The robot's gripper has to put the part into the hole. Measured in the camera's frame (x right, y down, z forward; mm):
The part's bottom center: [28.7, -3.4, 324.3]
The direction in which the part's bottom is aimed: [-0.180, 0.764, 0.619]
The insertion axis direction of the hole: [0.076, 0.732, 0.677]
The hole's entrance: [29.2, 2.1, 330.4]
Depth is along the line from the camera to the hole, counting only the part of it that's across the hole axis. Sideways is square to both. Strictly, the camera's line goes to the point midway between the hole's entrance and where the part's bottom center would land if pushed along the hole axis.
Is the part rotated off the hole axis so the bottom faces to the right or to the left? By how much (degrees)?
15 degrees left
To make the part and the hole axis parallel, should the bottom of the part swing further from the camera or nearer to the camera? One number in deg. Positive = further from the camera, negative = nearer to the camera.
5
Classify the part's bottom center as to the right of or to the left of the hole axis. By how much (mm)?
0 mm
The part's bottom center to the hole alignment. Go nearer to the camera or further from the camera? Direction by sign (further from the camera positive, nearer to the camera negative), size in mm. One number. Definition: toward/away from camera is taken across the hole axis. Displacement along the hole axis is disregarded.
1
